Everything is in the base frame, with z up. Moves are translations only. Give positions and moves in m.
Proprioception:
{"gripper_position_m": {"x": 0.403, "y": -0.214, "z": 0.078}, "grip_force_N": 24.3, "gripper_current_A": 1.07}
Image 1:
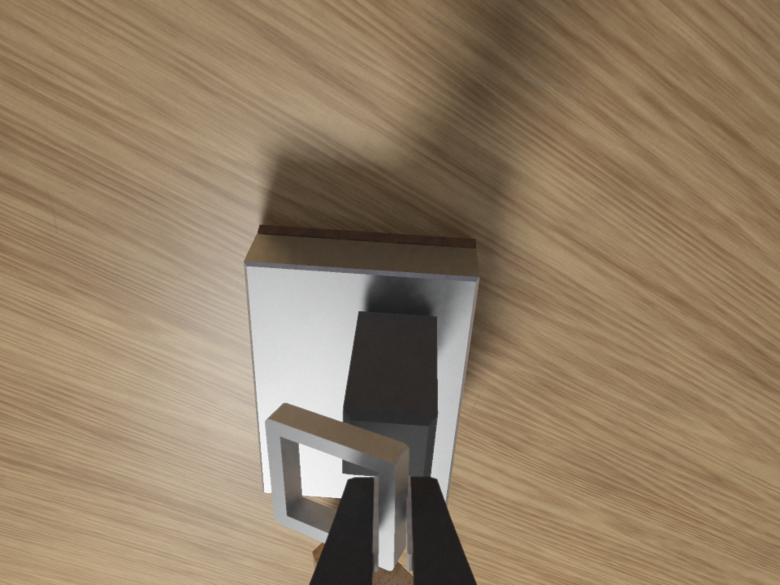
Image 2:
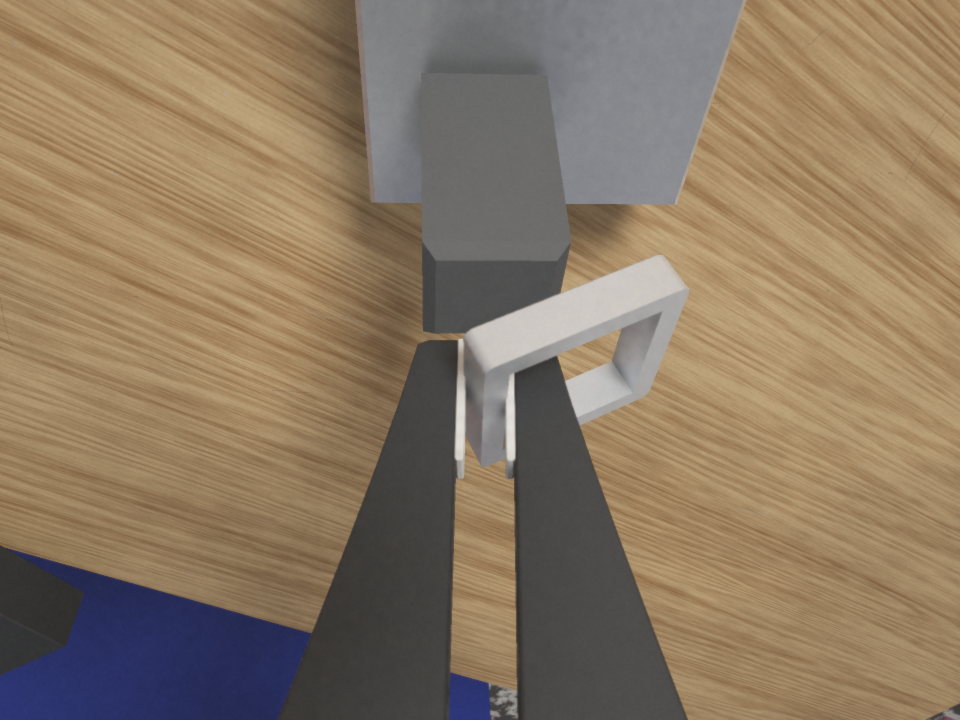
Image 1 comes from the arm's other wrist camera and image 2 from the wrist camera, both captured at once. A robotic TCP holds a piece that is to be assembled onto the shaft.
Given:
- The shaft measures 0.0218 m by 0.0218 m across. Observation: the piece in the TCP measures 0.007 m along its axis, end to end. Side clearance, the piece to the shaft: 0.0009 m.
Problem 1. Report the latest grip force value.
24.3 N
